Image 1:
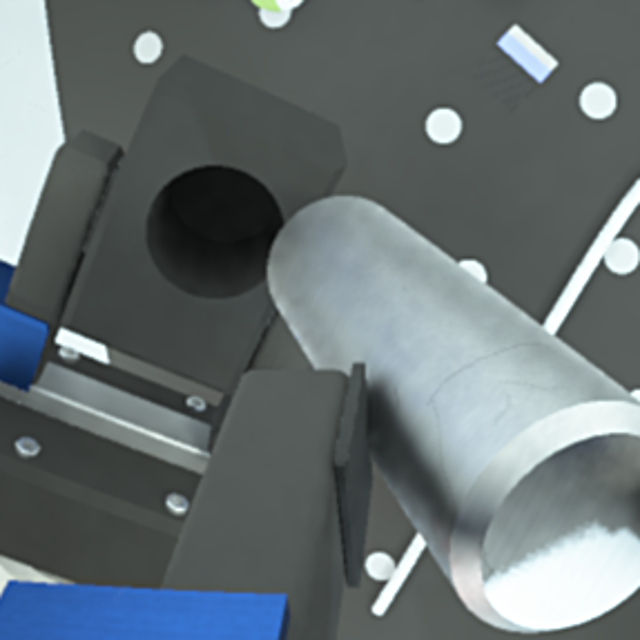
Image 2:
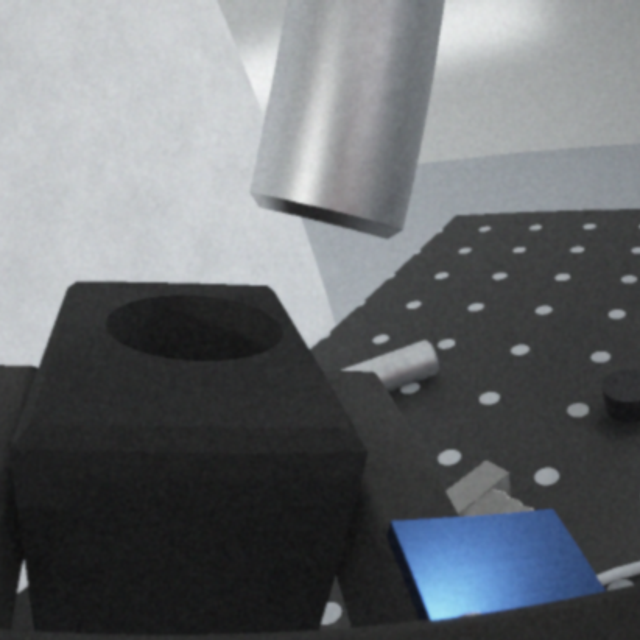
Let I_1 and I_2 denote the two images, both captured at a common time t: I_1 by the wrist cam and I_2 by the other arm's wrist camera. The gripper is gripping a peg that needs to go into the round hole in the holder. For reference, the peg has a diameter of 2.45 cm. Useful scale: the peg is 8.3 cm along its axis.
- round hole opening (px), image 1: (214, 233)
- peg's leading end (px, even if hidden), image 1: (336, 264)
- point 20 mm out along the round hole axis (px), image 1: (204, 273)
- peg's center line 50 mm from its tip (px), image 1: (446, 384)
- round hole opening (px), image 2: (194, 323)
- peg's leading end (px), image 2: (323, 222)
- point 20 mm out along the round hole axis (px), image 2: (201, 186)
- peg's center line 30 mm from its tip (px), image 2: (360, 40)
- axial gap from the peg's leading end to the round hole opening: 14.1 mm
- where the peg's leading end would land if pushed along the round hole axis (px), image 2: (313, 308)
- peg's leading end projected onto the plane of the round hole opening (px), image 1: (333, 237)

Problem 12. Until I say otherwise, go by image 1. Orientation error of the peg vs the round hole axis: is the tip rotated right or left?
left

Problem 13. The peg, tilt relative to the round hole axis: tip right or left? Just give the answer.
left

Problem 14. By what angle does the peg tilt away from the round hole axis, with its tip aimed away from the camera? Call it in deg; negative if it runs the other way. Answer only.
4

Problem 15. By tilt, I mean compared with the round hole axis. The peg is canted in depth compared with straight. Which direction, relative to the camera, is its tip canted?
Away from the camera

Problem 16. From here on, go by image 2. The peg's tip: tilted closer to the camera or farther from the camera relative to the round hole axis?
closer

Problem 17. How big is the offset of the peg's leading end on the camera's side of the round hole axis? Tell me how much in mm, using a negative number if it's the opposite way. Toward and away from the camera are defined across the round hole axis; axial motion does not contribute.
-12.2

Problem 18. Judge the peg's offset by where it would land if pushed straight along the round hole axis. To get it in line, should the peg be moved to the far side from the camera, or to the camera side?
To the camera side, 12.2 mm.
